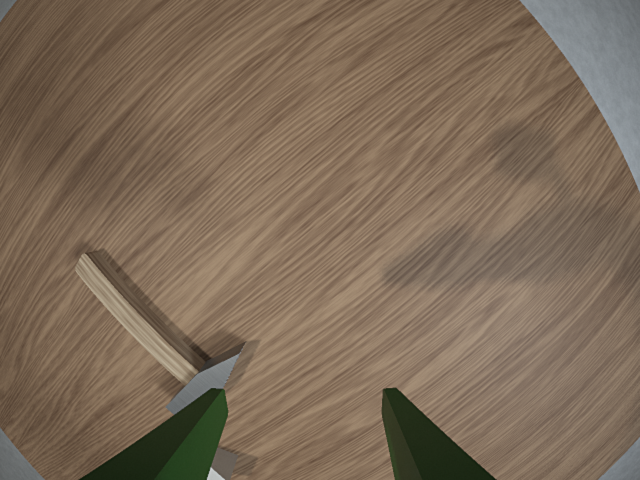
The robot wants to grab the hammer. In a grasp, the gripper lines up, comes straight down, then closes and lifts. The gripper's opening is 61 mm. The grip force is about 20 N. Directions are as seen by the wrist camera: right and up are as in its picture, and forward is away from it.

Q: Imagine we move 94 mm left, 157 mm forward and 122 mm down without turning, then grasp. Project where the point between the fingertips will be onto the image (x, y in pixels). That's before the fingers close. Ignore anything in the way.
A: (215, 430)

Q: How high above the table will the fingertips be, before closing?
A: 13 mm

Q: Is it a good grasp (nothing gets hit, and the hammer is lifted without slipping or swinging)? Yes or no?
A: No
